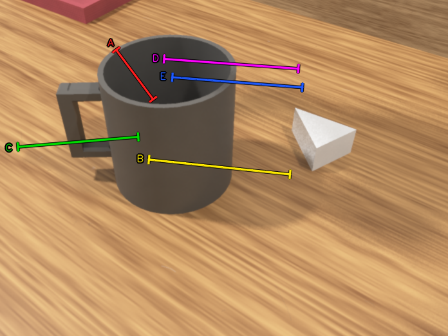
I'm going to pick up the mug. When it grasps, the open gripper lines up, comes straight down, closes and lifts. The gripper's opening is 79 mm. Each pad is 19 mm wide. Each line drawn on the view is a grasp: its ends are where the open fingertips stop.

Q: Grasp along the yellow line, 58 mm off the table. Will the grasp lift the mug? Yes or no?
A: No
